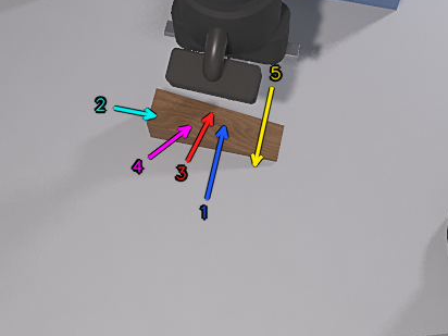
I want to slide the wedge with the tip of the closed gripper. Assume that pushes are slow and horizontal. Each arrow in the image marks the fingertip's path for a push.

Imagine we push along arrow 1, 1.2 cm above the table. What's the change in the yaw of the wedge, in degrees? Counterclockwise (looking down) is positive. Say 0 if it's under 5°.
28
